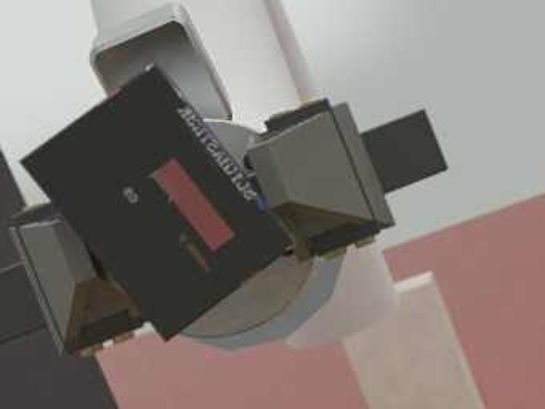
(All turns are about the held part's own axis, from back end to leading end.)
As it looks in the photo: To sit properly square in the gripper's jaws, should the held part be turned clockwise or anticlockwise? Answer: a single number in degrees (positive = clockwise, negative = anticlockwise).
+16
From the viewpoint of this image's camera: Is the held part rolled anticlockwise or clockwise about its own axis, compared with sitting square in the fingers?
anticlockwise
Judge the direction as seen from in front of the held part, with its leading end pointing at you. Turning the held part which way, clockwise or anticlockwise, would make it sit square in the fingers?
clockwise
